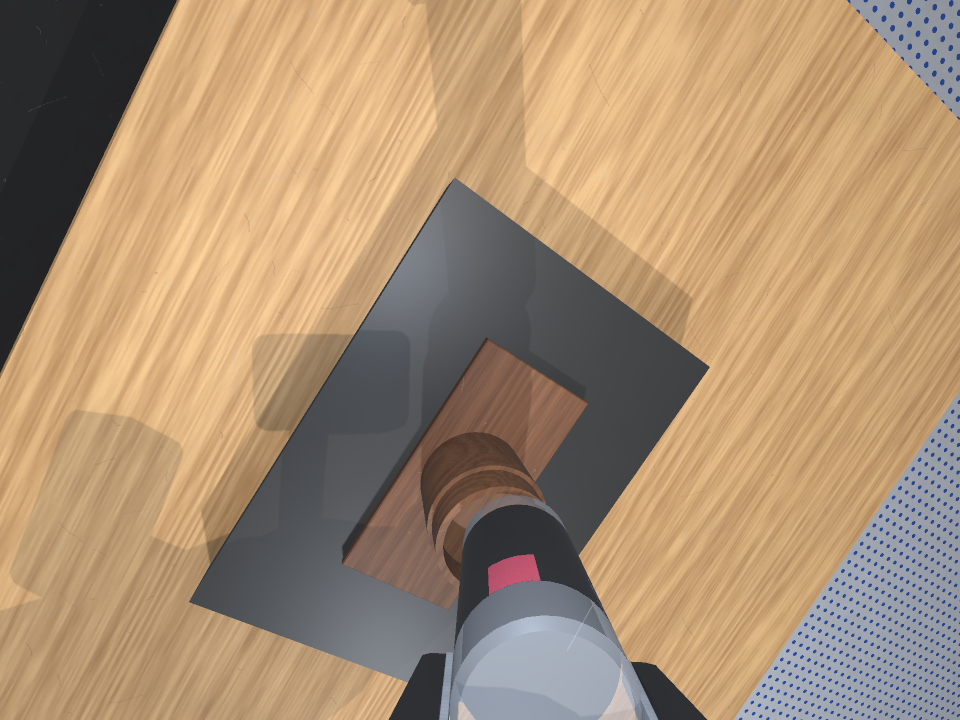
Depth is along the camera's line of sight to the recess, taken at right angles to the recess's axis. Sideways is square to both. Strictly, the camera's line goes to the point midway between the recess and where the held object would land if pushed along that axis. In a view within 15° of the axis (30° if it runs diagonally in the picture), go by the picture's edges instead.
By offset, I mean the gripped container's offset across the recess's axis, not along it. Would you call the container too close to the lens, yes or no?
Yes
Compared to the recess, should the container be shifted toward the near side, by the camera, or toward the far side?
Toward the far side, 2.4 mm.
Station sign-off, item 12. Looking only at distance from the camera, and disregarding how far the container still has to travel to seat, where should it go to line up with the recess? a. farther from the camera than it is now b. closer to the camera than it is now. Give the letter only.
a
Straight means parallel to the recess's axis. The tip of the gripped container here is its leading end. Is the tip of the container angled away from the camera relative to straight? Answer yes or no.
yes
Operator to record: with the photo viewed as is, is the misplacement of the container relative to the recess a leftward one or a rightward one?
Rightward
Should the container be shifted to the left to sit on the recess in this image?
Yes
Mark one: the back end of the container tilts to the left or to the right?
left
